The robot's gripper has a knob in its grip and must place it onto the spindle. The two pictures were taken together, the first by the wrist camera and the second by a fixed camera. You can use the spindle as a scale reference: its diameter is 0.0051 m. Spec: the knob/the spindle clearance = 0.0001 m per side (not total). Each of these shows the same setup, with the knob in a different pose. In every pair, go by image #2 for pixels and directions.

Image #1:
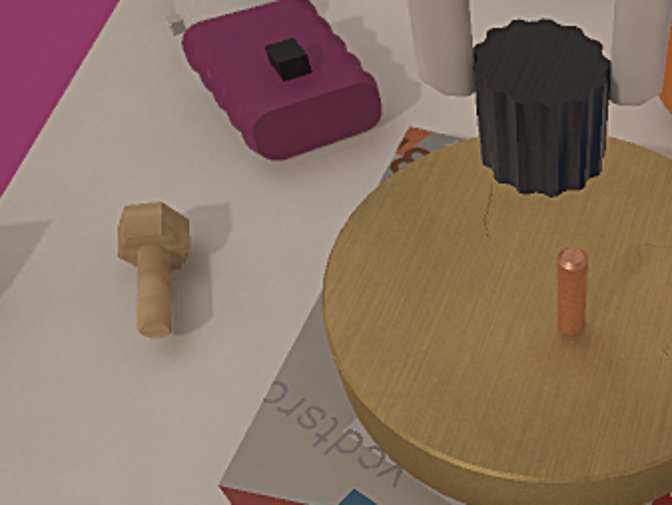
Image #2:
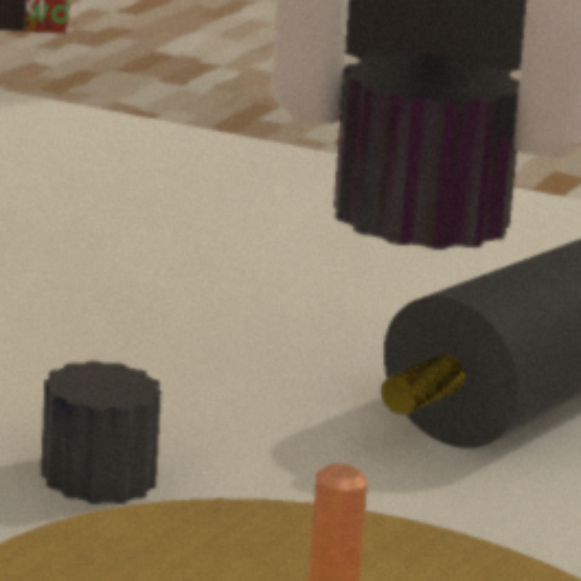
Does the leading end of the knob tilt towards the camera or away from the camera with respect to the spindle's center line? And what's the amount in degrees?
0°
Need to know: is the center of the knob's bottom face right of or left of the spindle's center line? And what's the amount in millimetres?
Right, 5.6 mm

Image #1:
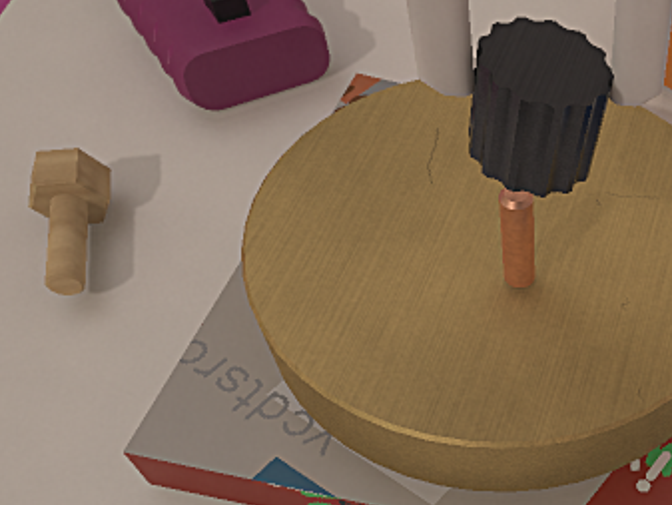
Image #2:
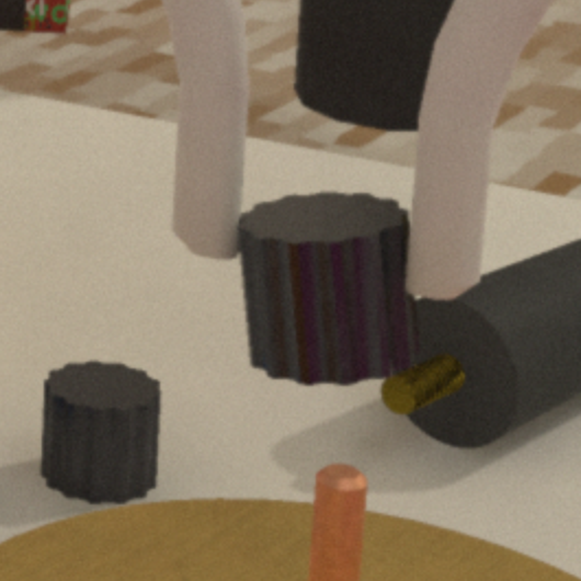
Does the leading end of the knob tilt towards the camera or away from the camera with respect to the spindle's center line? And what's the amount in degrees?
Towards, 2°
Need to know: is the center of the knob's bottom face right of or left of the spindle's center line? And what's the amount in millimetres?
Left, 1.7 mm

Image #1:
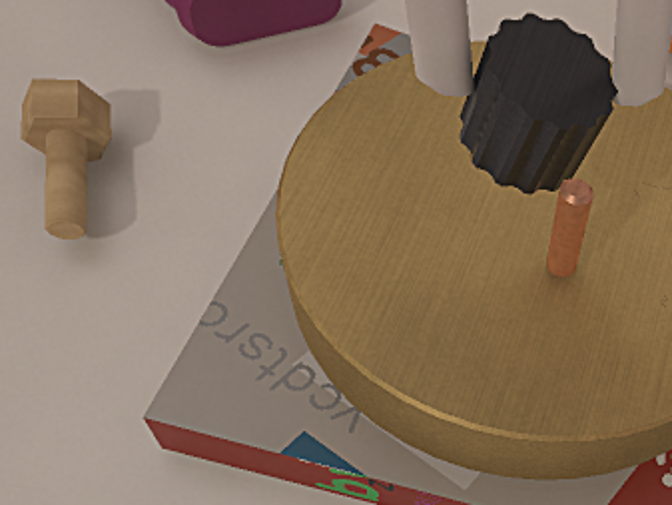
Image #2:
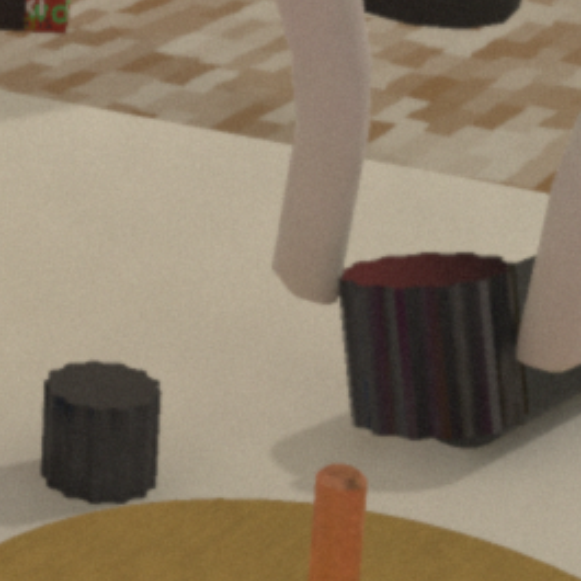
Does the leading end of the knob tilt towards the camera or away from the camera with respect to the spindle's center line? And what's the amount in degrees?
Towards, 9°
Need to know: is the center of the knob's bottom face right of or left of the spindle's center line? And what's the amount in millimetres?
Right, 8.8 mm

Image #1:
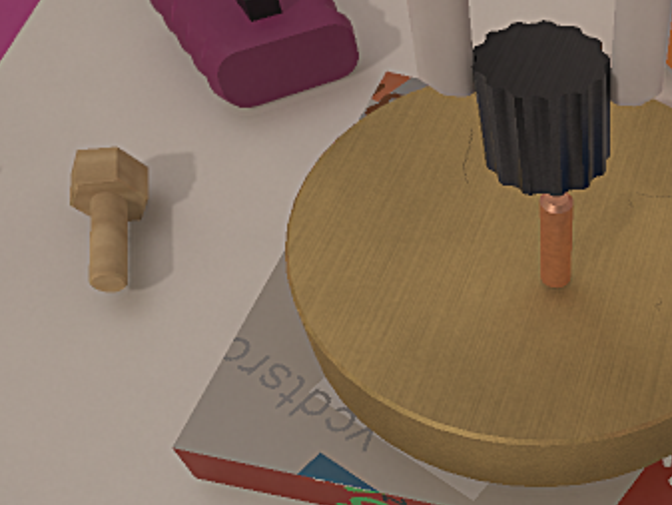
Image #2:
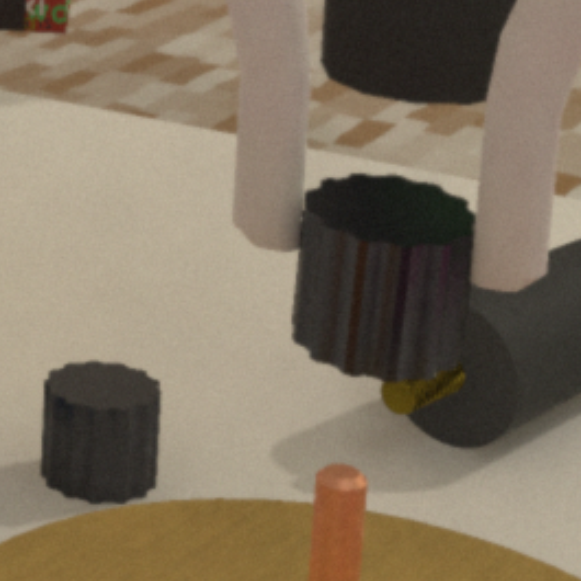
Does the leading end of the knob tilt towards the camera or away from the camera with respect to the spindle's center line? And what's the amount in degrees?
Away, 6°
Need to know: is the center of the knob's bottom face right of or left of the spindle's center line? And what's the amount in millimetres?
Right, 2.3 mm

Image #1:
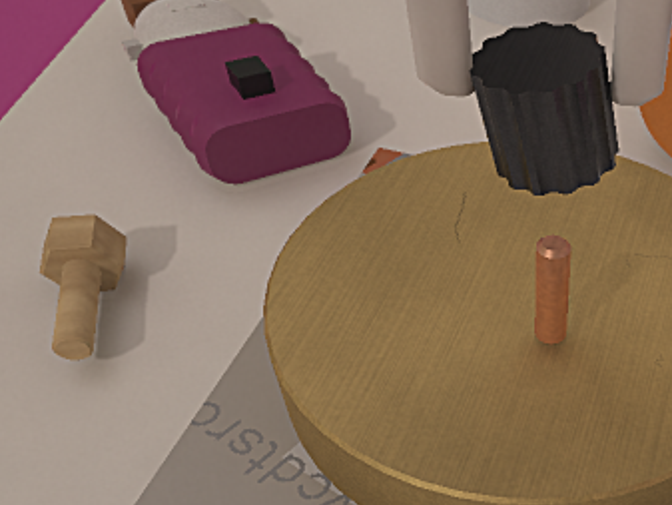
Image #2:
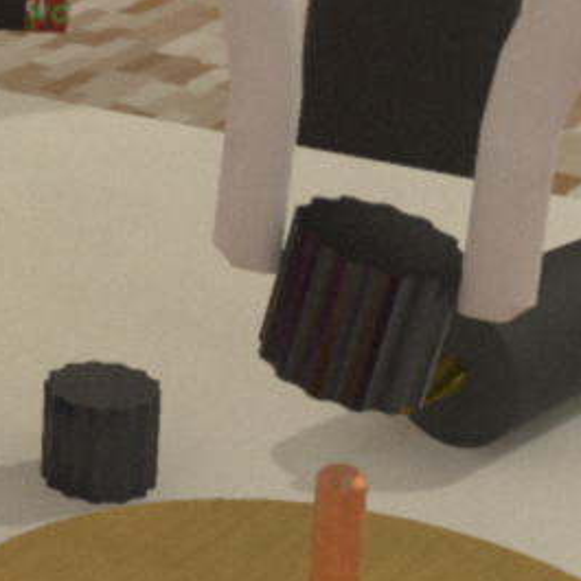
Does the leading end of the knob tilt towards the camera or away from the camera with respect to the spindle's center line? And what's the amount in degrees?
Away, 3°
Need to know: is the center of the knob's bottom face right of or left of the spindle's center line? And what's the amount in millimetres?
Left, 0.8 mm

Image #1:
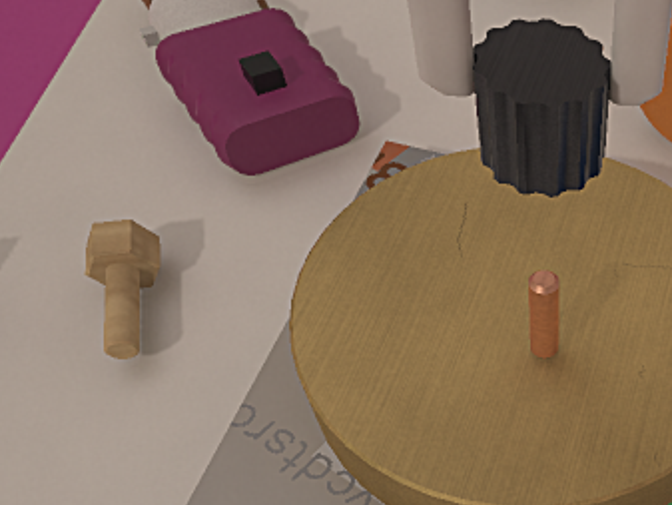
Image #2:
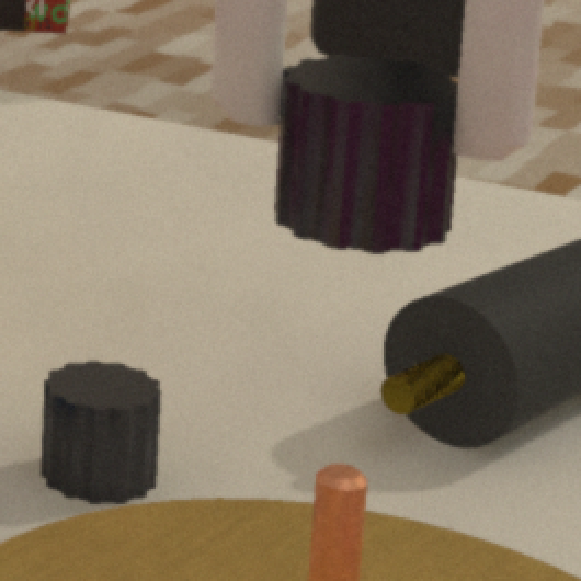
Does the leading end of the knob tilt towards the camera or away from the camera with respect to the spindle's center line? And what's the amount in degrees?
0°
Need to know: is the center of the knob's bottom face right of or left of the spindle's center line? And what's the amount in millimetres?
0.0 mm
